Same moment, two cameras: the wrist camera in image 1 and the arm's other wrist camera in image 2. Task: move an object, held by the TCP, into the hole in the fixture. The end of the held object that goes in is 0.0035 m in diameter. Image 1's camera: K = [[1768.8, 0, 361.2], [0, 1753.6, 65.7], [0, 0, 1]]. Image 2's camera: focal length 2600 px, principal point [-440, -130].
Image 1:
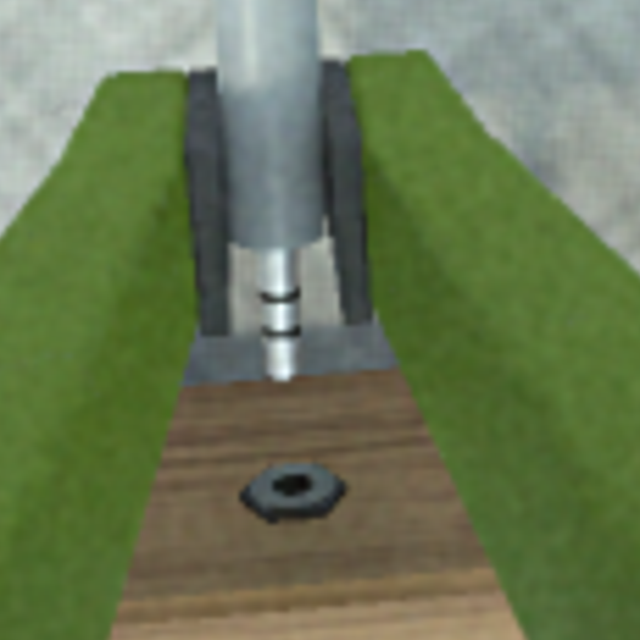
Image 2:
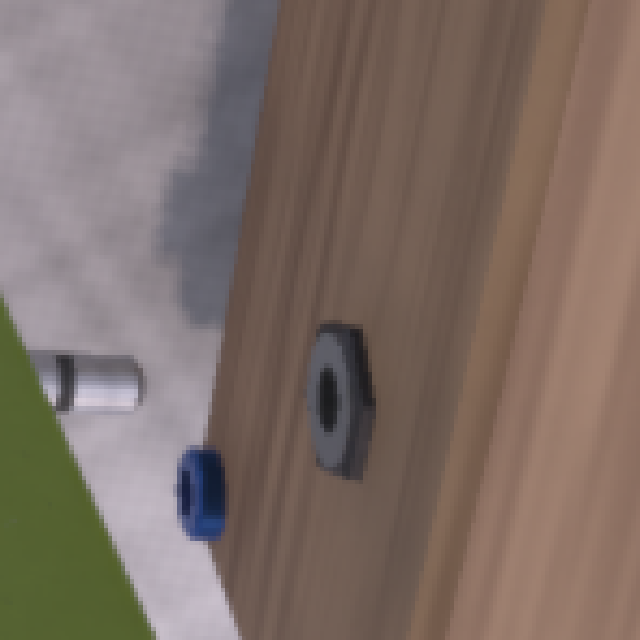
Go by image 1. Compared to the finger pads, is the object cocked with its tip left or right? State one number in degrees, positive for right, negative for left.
-2
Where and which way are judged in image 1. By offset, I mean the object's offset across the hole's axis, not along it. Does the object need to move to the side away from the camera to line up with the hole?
No
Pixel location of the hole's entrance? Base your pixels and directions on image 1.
[293, 485]
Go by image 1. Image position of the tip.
[283, 373]
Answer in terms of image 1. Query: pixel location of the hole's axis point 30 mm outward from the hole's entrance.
[269, 180]
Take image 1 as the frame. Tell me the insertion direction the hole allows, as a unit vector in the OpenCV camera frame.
[0.06, 0.96, 0.28]
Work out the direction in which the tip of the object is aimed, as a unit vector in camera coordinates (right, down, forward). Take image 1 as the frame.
[0.03, 0.95, 0.30]
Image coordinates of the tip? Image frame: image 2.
[138, 386]
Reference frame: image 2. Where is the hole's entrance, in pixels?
[328, 399]
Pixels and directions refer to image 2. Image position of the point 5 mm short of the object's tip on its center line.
[54, 382]
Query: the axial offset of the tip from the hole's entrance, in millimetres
11.0 mm
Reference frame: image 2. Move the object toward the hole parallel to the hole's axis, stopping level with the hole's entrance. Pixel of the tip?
[325, 392]
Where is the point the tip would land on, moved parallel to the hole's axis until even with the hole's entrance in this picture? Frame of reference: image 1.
[292, 481]
